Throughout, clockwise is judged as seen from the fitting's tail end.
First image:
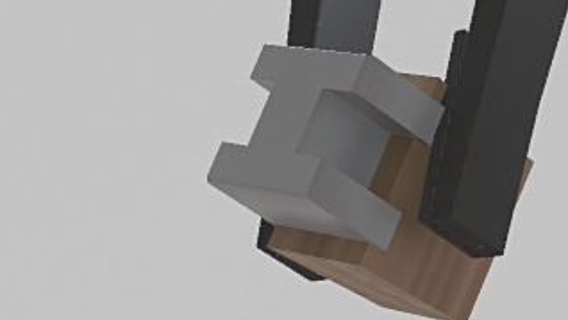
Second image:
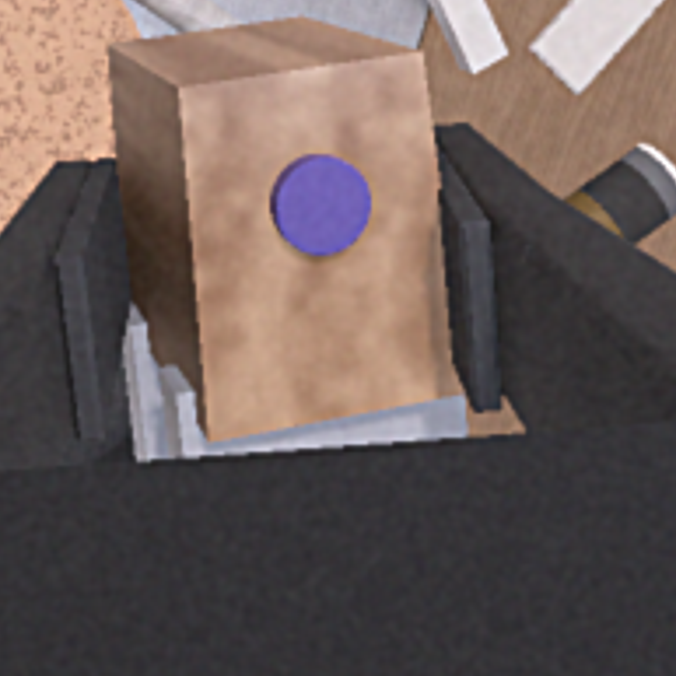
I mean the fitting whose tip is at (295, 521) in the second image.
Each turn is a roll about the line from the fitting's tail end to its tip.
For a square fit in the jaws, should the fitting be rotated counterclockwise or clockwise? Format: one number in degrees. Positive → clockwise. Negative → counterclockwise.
15.5
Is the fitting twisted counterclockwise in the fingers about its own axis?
Yes
